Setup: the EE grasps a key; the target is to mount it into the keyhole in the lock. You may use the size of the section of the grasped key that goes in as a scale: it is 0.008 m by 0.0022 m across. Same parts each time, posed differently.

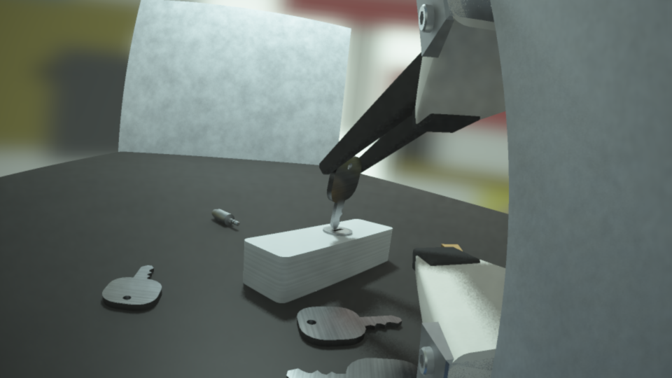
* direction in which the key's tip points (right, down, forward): [-0.19, 0.92, 0.35]

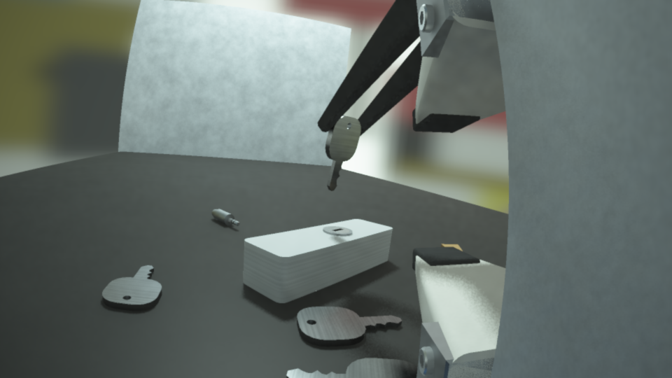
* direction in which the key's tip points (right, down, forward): [-0.23, 0.95, 0.22]

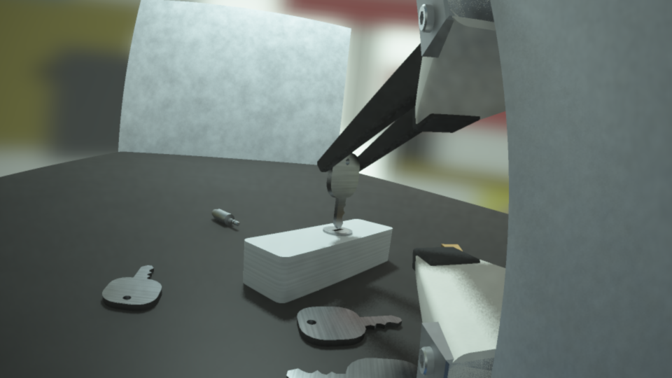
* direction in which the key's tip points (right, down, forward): [-0.11, 0.99, 0.13]

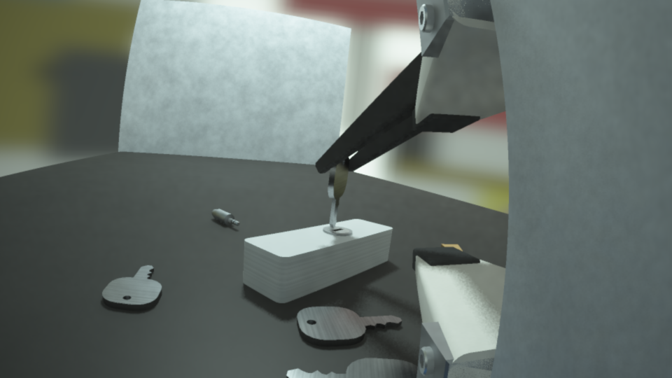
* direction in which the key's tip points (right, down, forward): [-0.12, 0.97, 0.20]

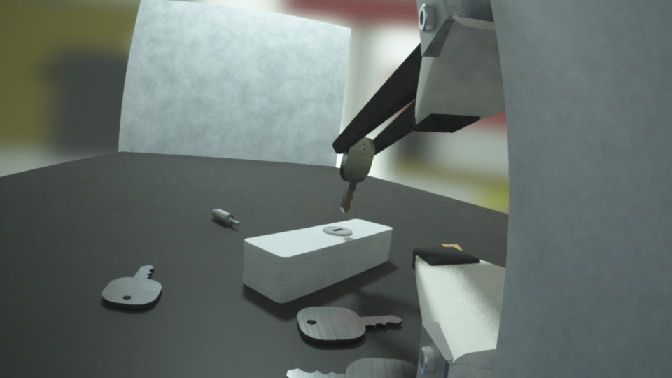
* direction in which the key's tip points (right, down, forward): [-0.24, 0.95, 0.20]

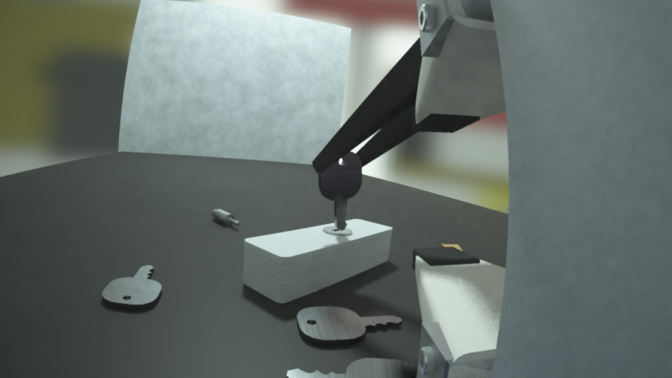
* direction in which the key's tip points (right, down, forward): [0.02, 0.97, 0.24]

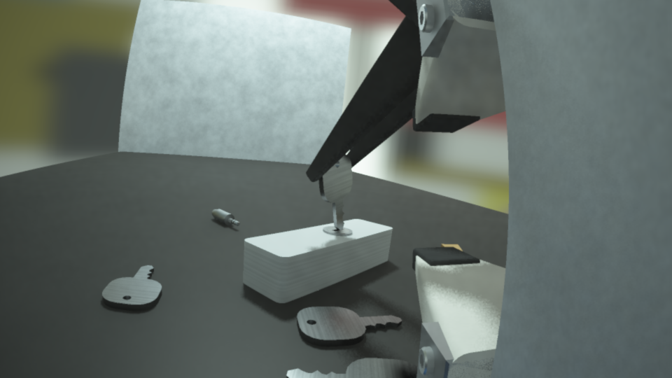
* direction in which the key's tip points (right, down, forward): [0.07, 0.96, 0.27]
